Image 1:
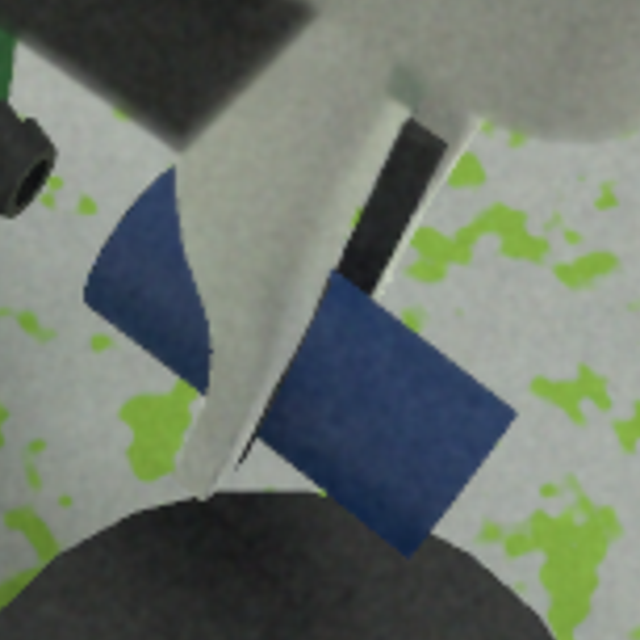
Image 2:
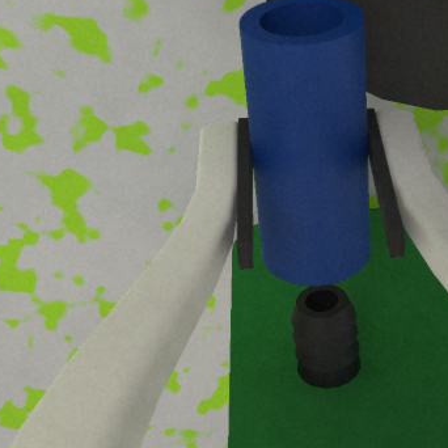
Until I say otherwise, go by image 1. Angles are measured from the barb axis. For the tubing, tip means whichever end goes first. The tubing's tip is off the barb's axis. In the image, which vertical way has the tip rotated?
Up
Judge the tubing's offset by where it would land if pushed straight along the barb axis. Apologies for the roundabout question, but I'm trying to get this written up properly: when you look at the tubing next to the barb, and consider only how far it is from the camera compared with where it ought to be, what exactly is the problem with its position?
It's too close to the camera
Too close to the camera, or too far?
Too close.
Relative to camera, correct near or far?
Far
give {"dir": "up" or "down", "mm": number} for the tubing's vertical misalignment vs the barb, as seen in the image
{"dir": "up", "mm": 1.7}
